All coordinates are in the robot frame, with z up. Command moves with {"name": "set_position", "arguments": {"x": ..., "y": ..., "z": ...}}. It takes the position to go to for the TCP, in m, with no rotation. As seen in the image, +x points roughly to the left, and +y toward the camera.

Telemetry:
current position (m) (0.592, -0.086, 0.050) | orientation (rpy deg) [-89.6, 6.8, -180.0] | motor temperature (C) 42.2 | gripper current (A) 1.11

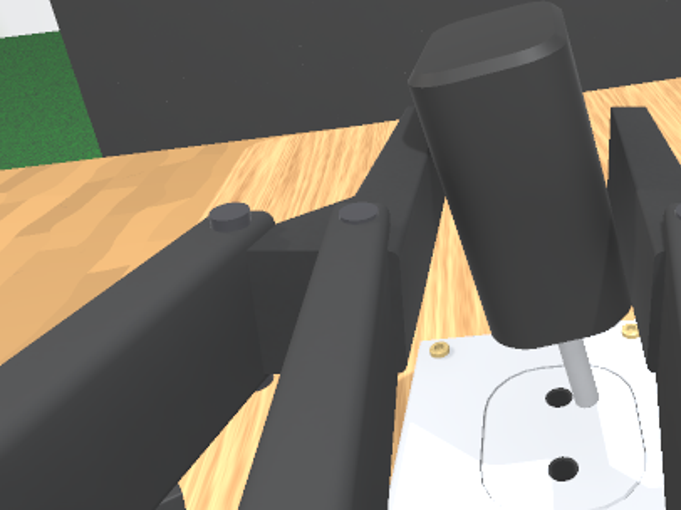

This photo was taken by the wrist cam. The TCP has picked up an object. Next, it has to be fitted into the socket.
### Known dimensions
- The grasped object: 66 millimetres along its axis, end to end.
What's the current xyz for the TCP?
(0.592, -0.086, 0.050)
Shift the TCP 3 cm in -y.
{"name": "set_position", "arguments": {"x": 0.592, "y": -0.116, "z": 0.050}}
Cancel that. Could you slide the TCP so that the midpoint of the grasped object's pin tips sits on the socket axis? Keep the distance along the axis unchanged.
{"name": "set_position", "arguments": {"x": 0.598, "y": -0.088, "z": 0.050}}
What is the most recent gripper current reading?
1.11 A
